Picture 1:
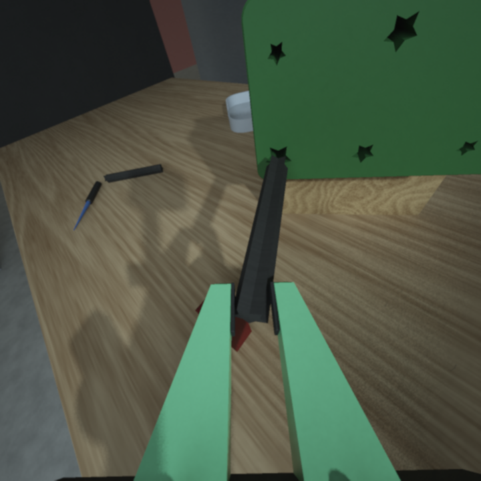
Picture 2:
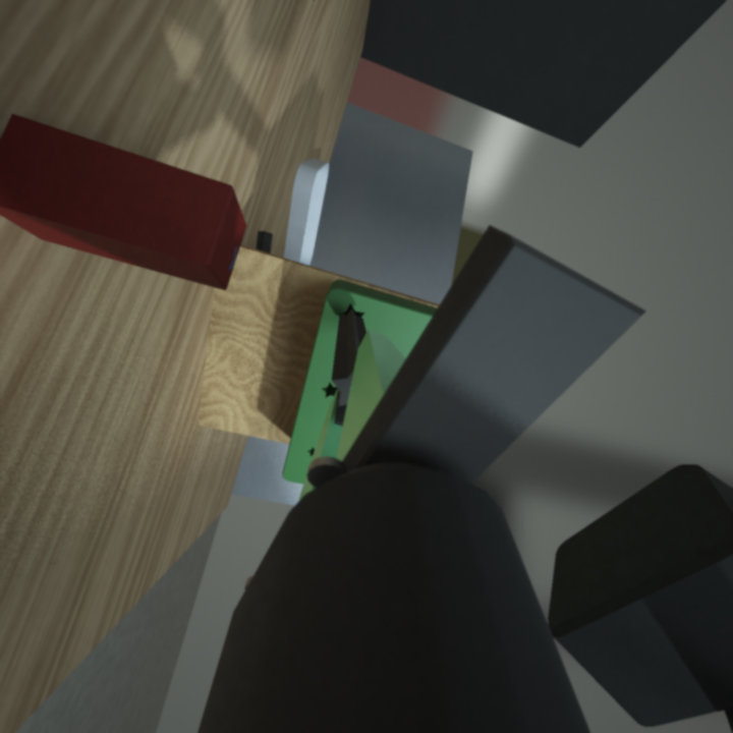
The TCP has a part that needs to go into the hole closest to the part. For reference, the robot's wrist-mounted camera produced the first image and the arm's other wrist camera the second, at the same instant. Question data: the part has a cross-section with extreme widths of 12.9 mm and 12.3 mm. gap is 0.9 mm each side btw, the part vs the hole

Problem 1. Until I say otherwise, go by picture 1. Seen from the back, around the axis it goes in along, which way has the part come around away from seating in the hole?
Clockwise
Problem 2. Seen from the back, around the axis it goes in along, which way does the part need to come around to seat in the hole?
Counterclockwise
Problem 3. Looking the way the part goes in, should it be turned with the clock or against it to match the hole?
Against it
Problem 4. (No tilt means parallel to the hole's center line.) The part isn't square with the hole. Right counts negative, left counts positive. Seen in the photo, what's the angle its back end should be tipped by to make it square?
-2°
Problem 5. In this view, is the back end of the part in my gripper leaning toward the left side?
Yes
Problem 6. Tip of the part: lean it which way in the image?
Left
